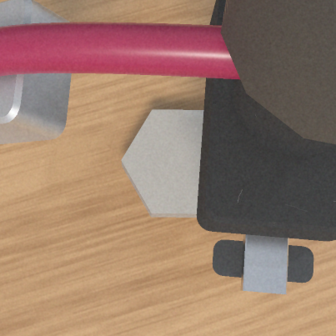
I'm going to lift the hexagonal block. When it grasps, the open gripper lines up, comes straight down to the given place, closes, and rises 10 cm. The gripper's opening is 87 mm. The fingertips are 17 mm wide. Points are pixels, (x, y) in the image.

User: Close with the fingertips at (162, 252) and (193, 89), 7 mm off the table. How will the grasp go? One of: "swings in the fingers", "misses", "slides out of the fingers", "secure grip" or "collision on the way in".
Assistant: secure grip
